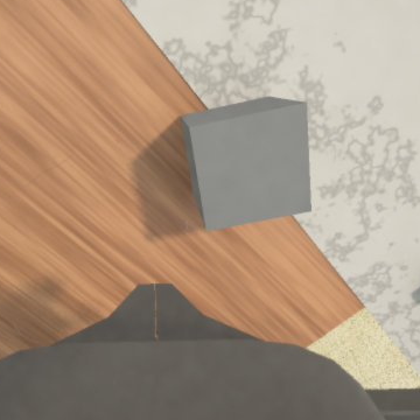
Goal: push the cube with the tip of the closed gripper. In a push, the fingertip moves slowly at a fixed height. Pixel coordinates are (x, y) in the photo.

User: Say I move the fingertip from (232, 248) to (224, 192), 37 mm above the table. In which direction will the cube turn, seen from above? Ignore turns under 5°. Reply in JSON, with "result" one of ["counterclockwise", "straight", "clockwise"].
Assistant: {"result": "clockwise"}
